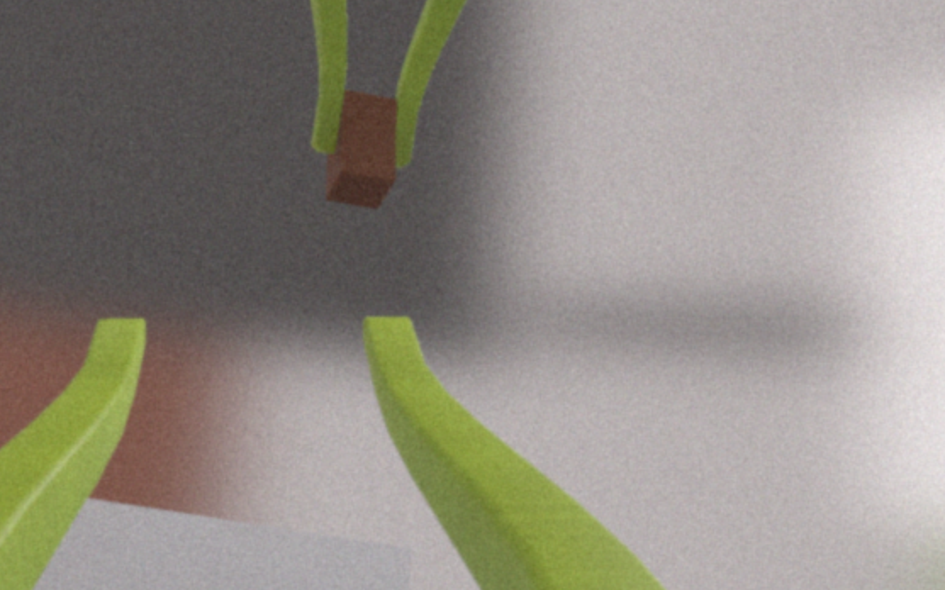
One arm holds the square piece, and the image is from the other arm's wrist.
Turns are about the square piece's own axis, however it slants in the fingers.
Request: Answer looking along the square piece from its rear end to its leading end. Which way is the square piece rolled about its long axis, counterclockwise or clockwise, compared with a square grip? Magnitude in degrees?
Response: clockwise, 3 degrees

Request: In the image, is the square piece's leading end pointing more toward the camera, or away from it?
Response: toward

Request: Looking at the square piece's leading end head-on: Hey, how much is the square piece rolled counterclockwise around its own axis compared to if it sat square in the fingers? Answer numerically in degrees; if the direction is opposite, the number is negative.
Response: +3
